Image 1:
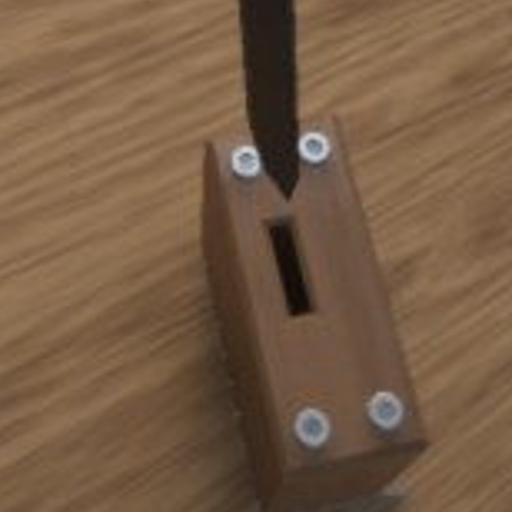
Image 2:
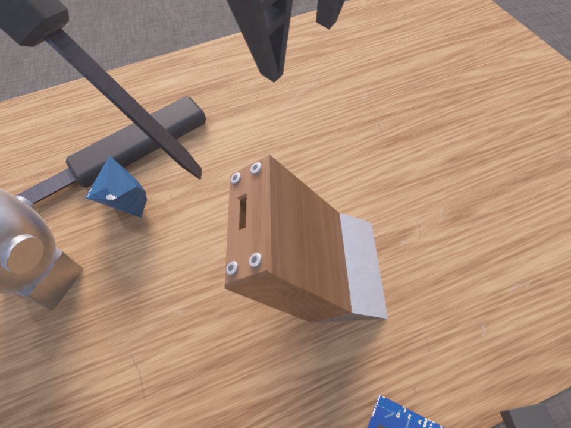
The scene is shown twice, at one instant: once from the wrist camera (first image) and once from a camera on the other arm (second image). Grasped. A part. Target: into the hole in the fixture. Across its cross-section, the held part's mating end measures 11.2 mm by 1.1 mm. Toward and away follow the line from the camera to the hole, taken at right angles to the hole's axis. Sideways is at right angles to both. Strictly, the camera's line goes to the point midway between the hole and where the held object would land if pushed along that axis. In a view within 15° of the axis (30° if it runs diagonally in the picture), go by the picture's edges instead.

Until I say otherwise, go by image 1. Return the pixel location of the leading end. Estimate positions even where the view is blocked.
(275,181)
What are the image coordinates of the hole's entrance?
(290,267)
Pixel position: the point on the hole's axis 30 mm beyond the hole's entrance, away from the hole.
(306,204)
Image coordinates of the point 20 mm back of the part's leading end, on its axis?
(270,91)
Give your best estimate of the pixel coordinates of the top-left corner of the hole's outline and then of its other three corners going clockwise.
(267,225), (289,220), (313,311), (290,316)
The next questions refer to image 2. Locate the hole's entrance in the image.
(241,212)
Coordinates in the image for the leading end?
(201,174)
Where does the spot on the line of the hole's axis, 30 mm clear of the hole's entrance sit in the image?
(177,173)
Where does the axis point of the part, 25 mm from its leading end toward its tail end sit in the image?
(145,121)
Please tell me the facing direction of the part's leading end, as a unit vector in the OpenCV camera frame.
[0.59, 0.62, 0.52]
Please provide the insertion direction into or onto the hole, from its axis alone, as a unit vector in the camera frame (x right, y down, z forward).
[0.59, 0.41, 0.70]
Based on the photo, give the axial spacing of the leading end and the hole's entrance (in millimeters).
19.2
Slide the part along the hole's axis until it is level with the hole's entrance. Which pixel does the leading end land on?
(238,198)
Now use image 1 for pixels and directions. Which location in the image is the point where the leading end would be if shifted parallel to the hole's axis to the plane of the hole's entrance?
(267,223)
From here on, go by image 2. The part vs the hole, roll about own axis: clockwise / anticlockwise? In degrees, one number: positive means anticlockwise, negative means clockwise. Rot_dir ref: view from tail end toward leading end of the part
18
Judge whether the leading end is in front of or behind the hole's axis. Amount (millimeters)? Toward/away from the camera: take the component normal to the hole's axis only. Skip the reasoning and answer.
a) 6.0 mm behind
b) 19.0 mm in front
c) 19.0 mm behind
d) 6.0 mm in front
a
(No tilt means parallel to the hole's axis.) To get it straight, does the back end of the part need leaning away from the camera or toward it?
Toward the camera
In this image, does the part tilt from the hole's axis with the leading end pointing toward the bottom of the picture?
Yes
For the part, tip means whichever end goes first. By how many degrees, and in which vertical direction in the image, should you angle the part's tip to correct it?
10° up
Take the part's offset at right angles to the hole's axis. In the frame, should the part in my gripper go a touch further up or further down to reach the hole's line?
down
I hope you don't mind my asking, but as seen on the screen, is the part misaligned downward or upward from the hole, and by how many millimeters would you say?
Upward, 3.9 mm
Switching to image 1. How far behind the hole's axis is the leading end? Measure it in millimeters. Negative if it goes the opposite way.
5.5
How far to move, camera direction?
5.5 mm toward the camera.
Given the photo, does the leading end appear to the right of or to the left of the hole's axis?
Left
